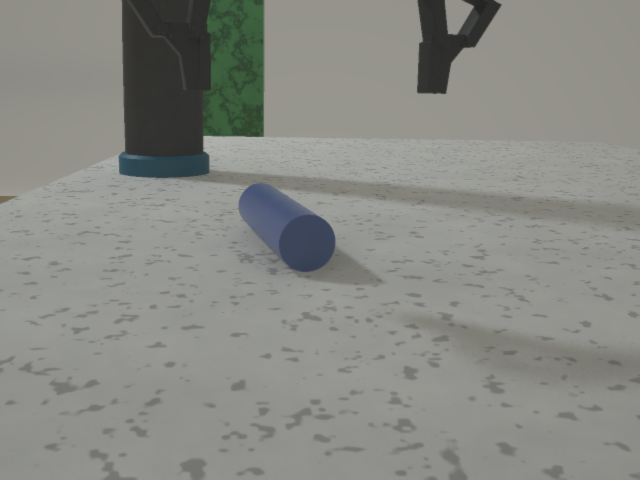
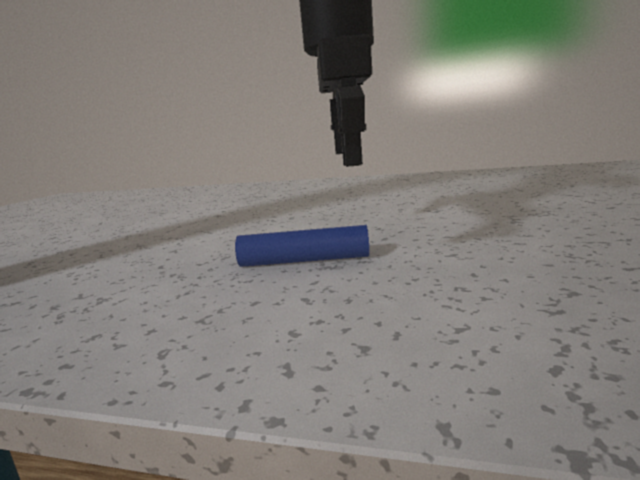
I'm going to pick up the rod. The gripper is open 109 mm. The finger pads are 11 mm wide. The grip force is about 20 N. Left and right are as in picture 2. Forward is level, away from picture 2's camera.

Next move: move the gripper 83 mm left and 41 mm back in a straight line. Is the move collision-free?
Yes.
